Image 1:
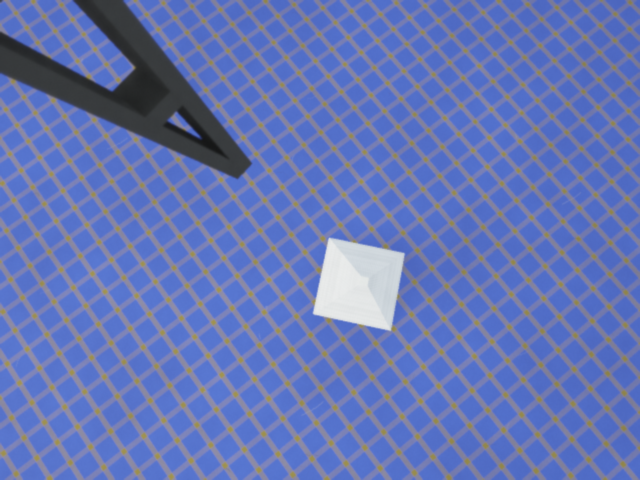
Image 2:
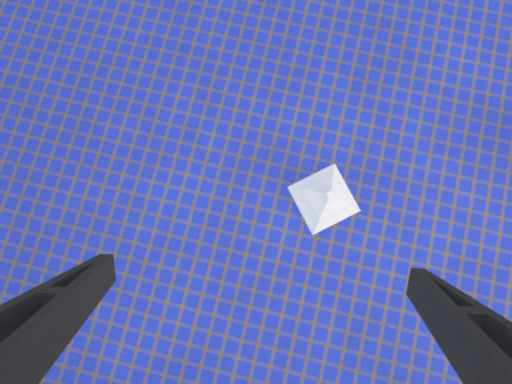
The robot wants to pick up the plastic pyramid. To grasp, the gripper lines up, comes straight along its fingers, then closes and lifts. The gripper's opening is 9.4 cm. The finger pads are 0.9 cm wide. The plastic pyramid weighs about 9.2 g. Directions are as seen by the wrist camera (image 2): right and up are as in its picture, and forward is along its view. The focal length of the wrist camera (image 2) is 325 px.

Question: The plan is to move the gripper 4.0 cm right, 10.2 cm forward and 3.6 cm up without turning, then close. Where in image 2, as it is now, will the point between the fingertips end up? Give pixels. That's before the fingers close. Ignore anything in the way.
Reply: [321, 176]

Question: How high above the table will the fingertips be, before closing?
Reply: 1.5 cm

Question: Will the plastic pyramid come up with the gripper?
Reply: No.

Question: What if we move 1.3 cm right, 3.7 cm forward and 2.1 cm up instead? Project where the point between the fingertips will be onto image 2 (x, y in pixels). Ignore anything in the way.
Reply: [289, 203]

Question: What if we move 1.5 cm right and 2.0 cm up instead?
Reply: [305, 210]

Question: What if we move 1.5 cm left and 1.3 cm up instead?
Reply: [214, 233]

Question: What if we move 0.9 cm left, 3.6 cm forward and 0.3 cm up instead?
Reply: [237, 246]

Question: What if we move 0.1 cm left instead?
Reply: [255, 274]

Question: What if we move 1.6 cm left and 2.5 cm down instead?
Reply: [210, 351]

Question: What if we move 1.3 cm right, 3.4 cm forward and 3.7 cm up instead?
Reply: [290, 167]
